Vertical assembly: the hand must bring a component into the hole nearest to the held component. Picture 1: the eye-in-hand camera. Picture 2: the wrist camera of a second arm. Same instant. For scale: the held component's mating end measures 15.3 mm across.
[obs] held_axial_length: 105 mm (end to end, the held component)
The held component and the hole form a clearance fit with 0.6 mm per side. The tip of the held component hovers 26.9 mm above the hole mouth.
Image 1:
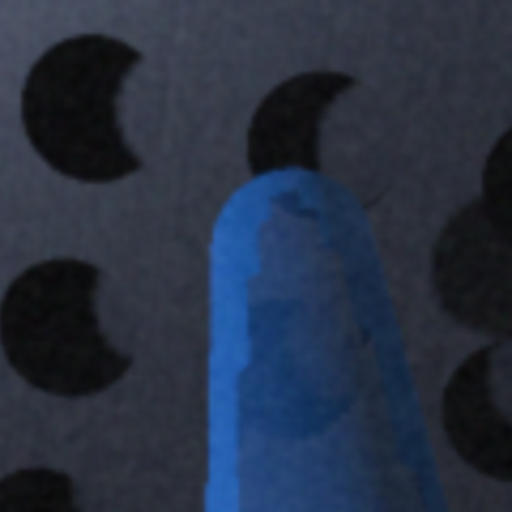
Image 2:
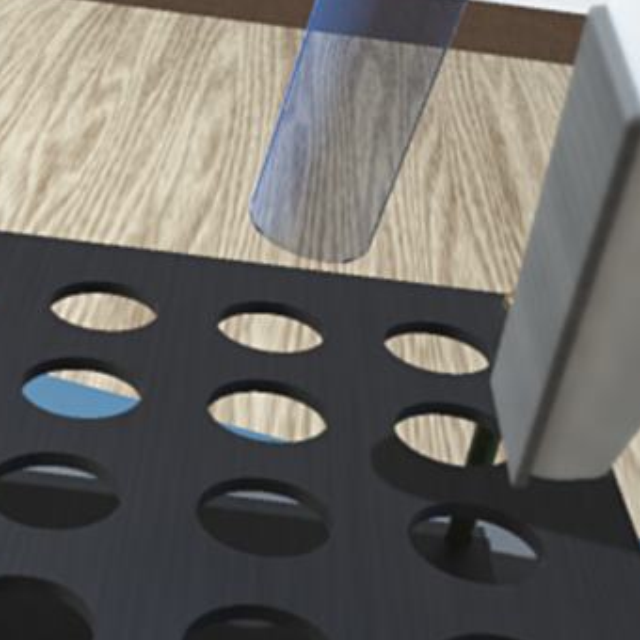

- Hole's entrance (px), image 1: (322, 147)
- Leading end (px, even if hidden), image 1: (292, 244)
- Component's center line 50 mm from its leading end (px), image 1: (316, 439)
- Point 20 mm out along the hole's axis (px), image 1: (298, 185)
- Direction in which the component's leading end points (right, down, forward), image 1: [0.05, -0.30, 0.95]
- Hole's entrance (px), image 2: (268, 409)
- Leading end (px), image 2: (306, 235)
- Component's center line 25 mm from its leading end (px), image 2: (380, 28)
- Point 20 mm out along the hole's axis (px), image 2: (290, 272)
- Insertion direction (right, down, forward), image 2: [-0.10, 0.81, 0.58]
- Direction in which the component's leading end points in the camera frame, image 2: [-0.26, 0.76, 0.59]
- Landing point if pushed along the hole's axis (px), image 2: (274, 425)
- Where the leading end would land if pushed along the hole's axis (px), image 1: (325, 186)

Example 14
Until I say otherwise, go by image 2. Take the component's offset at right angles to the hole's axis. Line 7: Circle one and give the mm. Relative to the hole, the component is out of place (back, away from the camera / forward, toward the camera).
Forward, toward the camera, 4.1 mm

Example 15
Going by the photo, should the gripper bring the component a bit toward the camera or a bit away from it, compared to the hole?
A bit away from the camera, 4.1 mm.

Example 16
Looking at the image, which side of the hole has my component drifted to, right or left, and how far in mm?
Right, 1.2 mm

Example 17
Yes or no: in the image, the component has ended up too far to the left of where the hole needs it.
No
